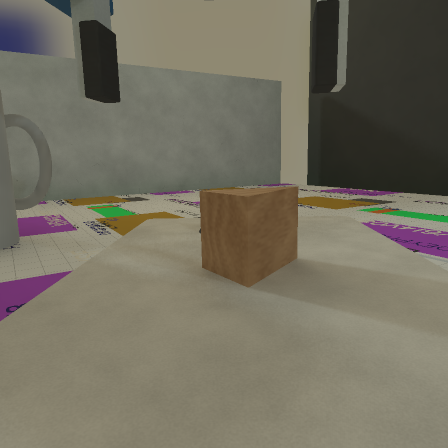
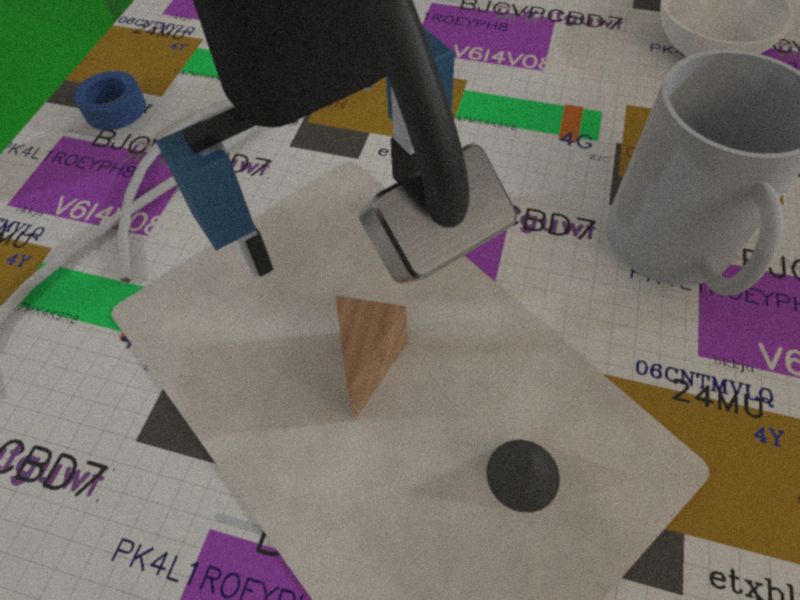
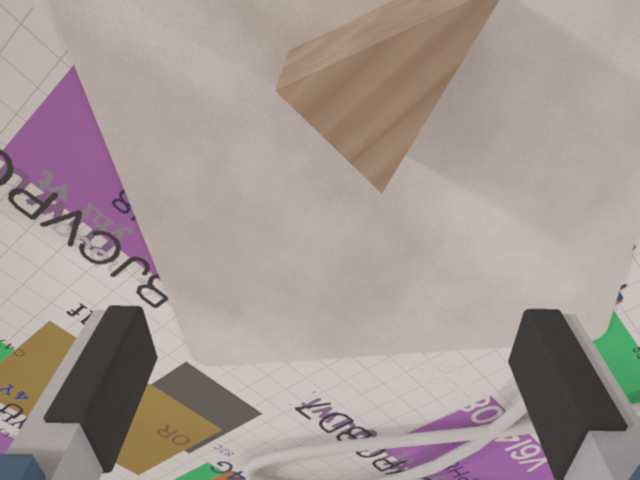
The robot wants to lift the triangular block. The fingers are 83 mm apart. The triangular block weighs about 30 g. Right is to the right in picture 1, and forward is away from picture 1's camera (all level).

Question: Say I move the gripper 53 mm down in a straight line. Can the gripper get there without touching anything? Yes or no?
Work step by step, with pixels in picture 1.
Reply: Path of the gripper's tip: (208, 95) to (211, 222)
Height above the table: 87 mm to 34 mm
Nothing is in the way.
Answer: Yes
